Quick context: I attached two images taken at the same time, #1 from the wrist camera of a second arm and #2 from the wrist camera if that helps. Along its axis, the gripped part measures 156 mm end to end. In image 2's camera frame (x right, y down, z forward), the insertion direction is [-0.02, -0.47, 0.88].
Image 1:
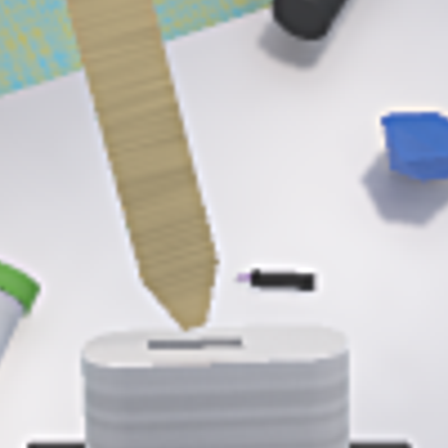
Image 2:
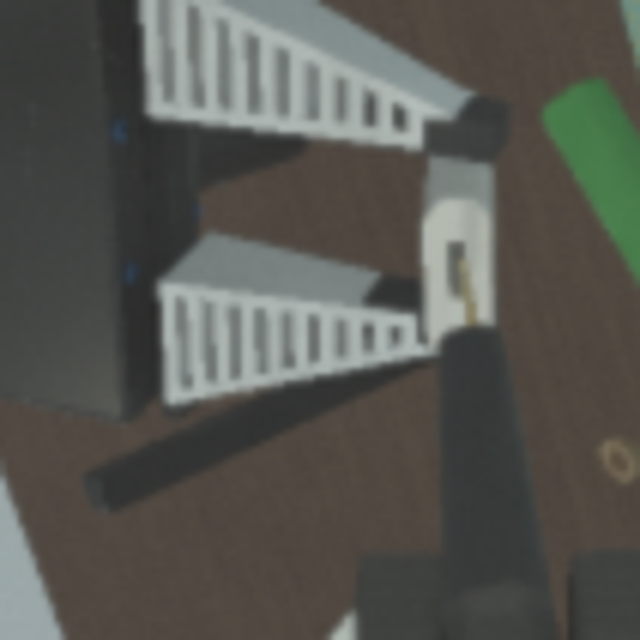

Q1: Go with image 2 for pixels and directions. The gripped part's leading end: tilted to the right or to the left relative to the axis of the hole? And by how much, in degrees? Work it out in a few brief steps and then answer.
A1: Leading end at (467, 274)
50 mm back along its center line: (476, 355)
If it were straight, that would be at (464, 415)
The difference has a component of 10.1 px to the right
At about 6.02 px/mm, that's 10.1 / 6.02 = 1.7 mm
Its rear end leans asin(1.7 / 50) = 2° that way, so its leading end points to the left
Answer: Left, 2°

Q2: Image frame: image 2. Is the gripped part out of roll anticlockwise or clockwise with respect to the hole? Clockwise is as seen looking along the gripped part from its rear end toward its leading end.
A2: Anticlockwise

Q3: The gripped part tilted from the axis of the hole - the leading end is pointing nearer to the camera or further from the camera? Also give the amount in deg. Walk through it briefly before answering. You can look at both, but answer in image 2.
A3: Leading end at (467, 274)
50 mm back along its center line: (476, 355)
If it were straight, that would be at (464, 415)
The difference has a component of 56.1 px nearer to the camera
At about 5.1 px/mm, that's 56.1 / 5.1 = 11.0 mm
Its rear end leans asin(11.0 / 50) = 13° that way, so its leading end points further from the camera
Answer: Further, 13°
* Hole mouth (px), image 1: (194, 344)
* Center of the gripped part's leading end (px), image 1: (194, 327)
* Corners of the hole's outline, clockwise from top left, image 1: (147, 341), (241, 337), (243, 346), (147, 350)
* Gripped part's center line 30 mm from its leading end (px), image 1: (138, 113)
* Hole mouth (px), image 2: (456, 270)
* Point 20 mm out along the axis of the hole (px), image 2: (455, 321)
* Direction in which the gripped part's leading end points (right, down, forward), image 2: [-0.06, -0.27, 0.96]
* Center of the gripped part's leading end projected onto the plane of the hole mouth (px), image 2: (467, 271)
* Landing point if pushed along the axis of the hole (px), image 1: (194, 338)

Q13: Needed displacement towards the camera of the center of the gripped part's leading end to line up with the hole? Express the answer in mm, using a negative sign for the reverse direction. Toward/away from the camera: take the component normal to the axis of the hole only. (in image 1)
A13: 2.1

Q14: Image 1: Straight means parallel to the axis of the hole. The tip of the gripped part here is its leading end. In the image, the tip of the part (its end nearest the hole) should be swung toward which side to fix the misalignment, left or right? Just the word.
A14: left
